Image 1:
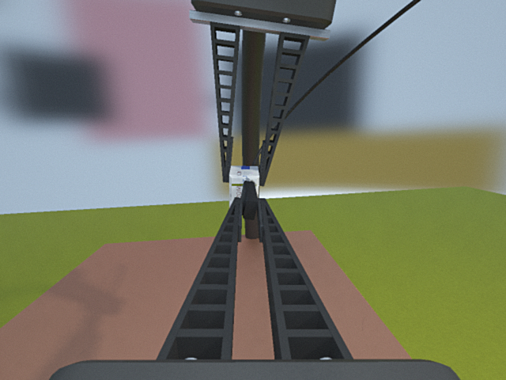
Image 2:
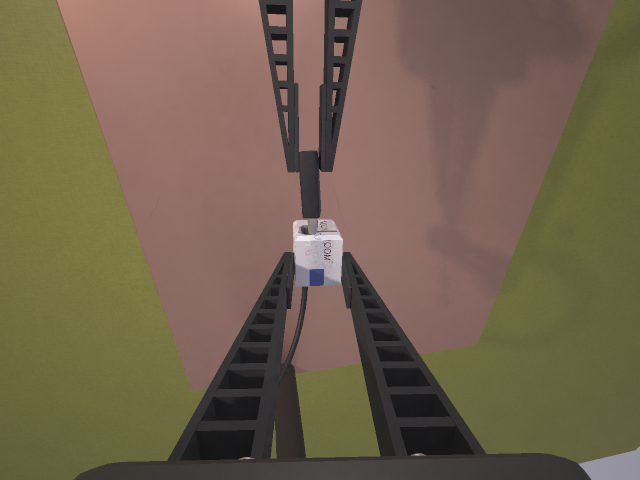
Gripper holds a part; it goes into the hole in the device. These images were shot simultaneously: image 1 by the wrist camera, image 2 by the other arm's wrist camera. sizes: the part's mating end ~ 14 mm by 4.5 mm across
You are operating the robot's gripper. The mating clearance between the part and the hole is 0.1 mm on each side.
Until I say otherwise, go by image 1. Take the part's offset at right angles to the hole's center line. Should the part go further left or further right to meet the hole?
right
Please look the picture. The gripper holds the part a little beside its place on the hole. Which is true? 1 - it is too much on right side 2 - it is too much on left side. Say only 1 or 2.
2
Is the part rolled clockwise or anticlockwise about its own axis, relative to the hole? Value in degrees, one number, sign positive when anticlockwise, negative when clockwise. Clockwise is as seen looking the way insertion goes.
-10
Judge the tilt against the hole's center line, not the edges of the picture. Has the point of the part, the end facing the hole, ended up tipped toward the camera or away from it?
Toward the camera
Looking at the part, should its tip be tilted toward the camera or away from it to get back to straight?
away
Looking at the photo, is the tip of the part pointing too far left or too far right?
It's pointing too far left.
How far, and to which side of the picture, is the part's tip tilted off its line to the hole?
3° to the left
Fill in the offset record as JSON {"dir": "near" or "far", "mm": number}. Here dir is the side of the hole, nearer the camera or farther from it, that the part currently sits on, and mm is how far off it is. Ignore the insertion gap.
{"dir": "near", "mm": 3.5}
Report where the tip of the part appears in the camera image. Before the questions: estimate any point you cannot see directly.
(246, 185)
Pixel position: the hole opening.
(251, 188)
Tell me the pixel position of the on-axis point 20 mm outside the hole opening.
(252, 197)
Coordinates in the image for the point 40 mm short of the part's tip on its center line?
(250, 208)
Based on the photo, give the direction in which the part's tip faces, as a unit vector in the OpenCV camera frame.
[-0.08, -0.44, 0.89]
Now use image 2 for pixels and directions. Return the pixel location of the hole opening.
(305, 229)
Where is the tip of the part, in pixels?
(313, 230)
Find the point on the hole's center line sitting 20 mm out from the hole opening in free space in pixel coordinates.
(305, 195)
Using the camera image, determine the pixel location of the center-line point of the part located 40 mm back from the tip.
(308, 156)
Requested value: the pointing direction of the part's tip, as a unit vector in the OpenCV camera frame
[0.05, 0.95, 0.31]
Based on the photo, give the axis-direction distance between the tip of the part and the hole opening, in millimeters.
0.6 mm
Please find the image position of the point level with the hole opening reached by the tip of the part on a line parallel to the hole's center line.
(313, 231)
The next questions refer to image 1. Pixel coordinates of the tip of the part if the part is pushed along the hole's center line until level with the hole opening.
(246, 184)
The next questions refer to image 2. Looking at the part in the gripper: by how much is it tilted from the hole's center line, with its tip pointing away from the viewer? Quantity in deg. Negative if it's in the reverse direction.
-4
